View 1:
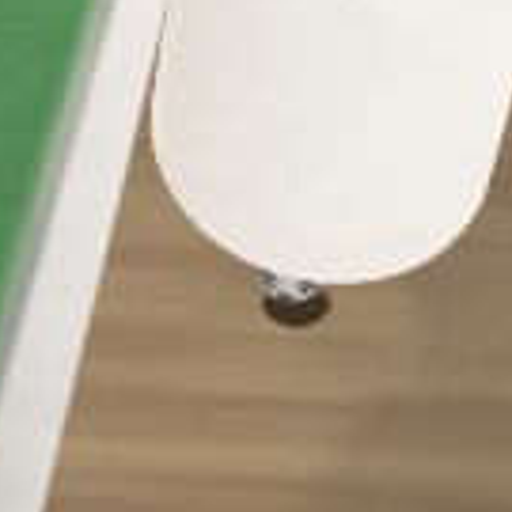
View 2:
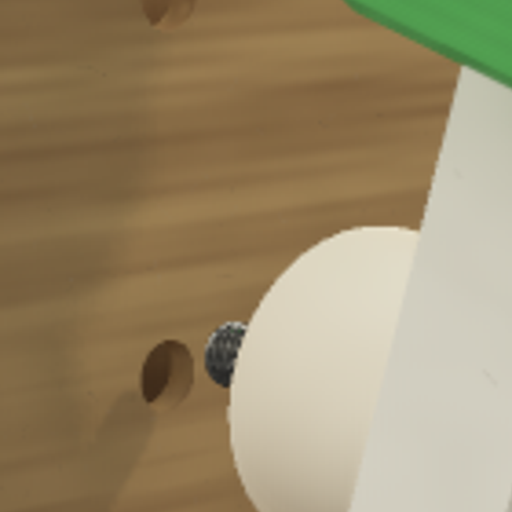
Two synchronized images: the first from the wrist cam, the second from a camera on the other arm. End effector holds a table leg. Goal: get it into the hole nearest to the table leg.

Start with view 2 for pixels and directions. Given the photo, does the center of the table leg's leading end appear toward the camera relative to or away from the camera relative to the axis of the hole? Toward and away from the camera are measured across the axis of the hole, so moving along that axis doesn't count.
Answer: Toward

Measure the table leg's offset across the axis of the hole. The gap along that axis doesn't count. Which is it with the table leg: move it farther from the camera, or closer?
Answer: Move it farther from the camera, 0.6 mm.
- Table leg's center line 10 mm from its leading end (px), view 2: (298,373)
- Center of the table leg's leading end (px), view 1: (290,270)
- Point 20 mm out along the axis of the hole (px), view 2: (324,412)

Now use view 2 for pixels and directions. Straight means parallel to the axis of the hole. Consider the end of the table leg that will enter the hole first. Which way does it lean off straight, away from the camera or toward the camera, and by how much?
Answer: Away from the camera, 7°
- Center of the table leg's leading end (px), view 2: (229,353)
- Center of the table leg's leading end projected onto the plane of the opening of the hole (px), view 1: (290,326)

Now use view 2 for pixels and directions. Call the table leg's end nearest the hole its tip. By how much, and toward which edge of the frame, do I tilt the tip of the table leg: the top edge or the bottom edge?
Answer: 2° toward the bottom edge
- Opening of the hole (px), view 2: (167,375)
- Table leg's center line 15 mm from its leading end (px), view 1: (316,156)
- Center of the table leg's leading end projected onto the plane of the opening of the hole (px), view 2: (170,340)
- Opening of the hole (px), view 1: (296,292)

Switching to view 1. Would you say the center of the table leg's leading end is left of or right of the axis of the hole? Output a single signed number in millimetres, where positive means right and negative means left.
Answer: -0.6

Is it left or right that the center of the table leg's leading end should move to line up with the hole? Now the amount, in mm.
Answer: Right, 0.6 mm

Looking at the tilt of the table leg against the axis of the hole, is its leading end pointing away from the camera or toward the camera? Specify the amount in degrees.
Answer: 0 degrees
